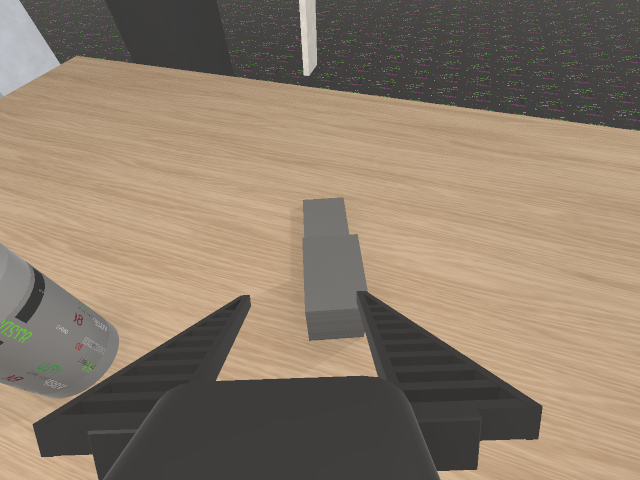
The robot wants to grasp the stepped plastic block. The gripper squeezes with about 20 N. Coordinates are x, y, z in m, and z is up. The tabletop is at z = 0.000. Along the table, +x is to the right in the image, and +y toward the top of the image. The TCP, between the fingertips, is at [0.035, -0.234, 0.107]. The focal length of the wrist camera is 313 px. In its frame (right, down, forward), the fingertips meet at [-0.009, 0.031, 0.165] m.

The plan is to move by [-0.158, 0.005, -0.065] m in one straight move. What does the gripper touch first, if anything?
The bottle

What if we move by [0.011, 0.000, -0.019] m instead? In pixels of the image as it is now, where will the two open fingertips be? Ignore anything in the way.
[276, 315] and [373, 311]

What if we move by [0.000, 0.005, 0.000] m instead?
[251, 291] and [355, 288]

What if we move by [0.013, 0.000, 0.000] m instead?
[274, 300] and [380, 296]

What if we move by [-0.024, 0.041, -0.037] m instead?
[234, 271] and [314, 269]

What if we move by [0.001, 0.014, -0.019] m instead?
[261, 294] and [354, 290]

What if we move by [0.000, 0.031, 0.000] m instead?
[257, 253] and [352, 249]

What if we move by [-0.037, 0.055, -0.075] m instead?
[233, 281] and [300, 279]
